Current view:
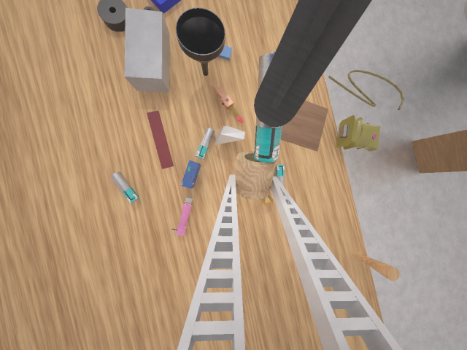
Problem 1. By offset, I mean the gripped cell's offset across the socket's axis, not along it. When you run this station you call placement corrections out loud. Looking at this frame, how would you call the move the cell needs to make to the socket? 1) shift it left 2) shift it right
1
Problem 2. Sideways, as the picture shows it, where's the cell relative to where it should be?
Too far right
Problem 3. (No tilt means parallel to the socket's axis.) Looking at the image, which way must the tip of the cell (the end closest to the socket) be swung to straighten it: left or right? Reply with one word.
left
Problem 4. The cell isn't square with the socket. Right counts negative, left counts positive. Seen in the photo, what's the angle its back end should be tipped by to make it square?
-4°
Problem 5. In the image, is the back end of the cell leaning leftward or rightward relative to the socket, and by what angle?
Leftward, 4°
